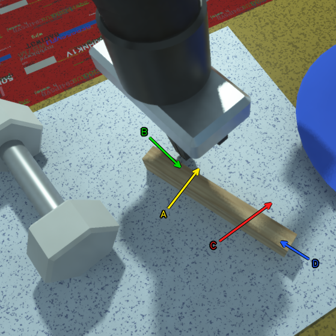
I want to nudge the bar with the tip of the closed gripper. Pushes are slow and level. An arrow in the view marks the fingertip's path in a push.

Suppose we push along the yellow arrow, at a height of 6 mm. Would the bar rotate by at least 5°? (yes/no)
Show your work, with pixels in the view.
The push goes from (168, 207) to (198, 169).
In the view, it goes mostly up.
The center of mass is at (216, 199).
The push's line passes left of the center of mass.
Pushing up, left of the center of mass, turns it clockwise.
Answer: yes
